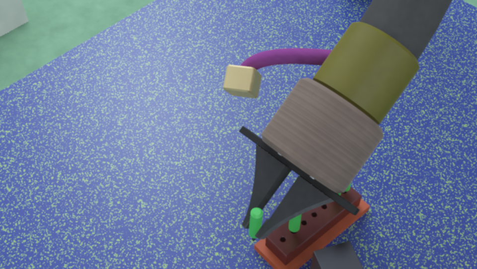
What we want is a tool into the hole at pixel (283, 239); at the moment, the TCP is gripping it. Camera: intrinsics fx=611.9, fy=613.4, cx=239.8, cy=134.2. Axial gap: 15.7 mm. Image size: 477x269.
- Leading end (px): x=253, y=241
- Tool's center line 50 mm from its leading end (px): x=256, y=213
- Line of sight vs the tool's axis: 26°
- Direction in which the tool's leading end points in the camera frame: [-0.04, 0.59, 0.81]
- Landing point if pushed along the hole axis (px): x=253, y=250
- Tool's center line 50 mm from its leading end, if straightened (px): x=254, y=210

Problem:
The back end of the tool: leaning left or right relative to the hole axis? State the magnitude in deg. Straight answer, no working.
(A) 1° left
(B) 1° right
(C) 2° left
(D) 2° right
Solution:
D

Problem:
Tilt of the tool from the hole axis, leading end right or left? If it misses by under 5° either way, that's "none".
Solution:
none

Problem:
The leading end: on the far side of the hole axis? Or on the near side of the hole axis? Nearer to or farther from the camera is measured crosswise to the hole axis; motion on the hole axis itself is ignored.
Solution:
Near side

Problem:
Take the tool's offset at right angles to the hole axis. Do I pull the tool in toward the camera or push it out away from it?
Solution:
Push it out away from the camera, 13.3 mm.

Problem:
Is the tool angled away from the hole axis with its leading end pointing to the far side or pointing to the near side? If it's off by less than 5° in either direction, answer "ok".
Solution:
ok
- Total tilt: 4°
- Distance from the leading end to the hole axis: 29.3 mm
